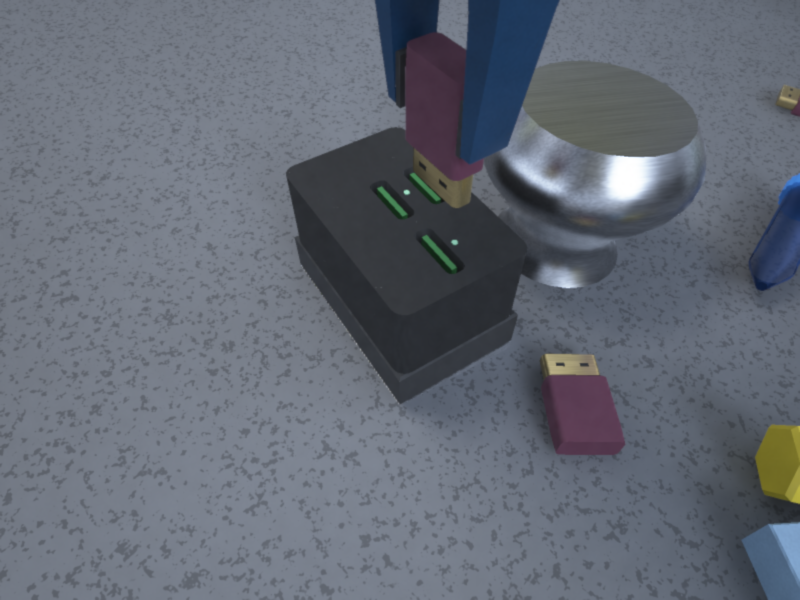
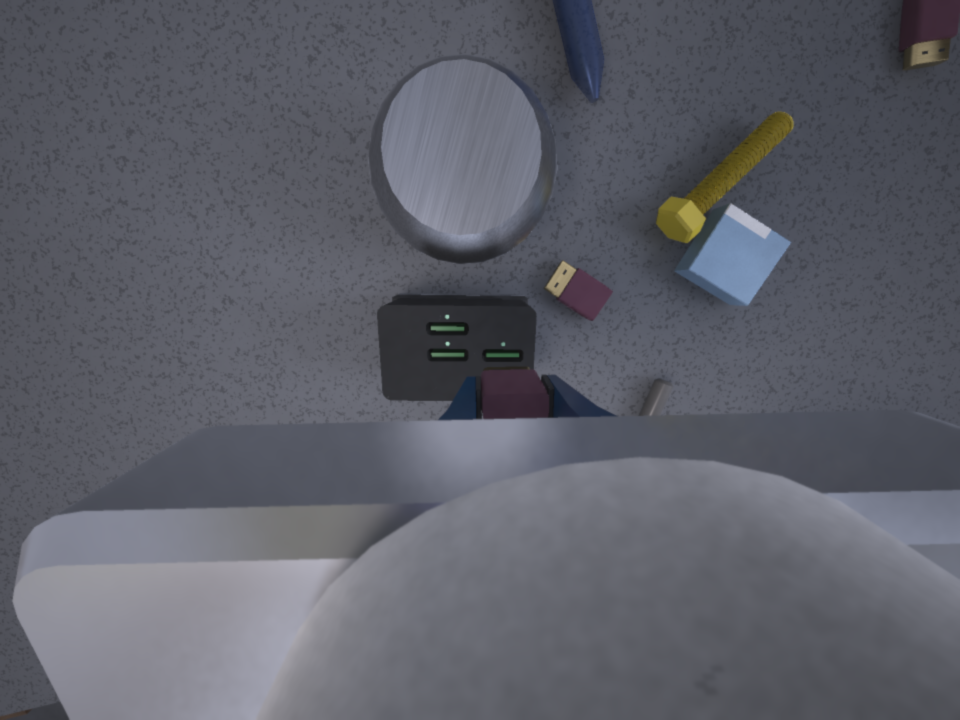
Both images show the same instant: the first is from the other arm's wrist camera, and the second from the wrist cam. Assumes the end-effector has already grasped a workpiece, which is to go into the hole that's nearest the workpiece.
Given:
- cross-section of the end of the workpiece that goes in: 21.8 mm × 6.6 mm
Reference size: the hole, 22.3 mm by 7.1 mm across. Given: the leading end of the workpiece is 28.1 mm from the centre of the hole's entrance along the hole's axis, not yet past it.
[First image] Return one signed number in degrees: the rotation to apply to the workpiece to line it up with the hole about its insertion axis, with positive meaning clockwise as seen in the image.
2
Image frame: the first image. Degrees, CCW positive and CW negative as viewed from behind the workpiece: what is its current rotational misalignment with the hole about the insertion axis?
2°
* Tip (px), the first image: [440, 184]
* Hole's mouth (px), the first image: [439, 250]
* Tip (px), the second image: [506, 373]
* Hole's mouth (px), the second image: [502, 355]
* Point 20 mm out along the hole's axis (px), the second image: [505, 366]
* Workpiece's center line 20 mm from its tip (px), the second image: [510, 388]
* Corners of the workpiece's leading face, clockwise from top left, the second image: [482, 367], [530, 366], [530, 379], [483, 380]
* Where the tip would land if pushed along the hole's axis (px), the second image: [502, 357]
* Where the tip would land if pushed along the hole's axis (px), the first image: [436, 250]
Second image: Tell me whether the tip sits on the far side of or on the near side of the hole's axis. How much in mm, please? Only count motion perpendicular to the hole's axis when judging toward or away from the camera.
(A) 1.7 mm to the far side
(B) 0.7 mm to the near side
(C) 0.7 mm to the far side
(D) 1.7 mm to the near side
C
